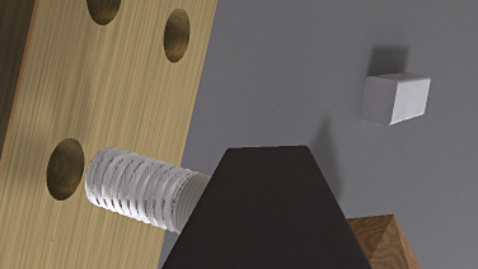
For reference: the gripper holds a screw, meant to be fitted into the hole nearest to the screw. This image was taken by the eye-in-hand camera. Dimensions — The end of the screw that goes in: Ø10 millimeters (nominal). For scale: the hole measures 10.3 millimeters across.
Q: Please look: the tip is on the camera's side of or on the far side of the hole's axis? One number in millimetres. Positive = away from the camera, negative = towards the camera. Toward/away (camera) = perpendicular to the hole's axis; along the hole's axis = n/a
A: 0.6
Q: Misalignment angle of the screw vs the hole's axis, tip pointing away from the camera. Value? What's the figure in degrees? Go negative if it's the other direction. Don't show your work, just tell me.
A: 4
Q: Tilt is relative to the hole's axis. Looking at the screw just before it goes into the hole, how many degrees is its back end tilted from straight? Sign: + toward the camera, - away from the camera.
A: +4°
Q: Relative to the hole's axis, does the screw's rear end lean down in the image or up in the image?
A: Down
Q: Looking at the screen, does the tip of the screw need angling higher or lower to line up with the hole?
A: Lower
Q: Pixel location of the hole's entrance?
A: (66, 169)
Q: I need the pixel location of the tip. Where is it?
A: (103, 175)
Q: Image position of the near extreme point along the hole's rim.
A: (47, 165)
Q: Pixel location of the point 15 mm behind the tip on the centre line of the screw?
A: (181, 200)
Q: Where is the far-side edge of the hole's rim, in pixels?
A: (83, 173)
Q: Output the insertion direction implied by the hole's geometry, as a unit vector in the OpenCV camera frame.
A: [-0.92, -0.23, 0.33]
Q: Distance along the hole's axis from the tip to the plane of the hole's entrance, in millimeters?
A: 6.5 mm
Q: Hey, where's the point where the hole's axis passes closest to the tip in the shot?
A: (100, 177)
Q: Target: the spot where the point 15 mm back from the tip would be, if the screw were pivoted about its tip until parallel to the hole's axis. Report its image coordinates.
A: (186, 195)
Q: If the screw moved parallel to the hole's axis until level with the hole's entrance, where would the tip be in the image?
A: (68, 167)
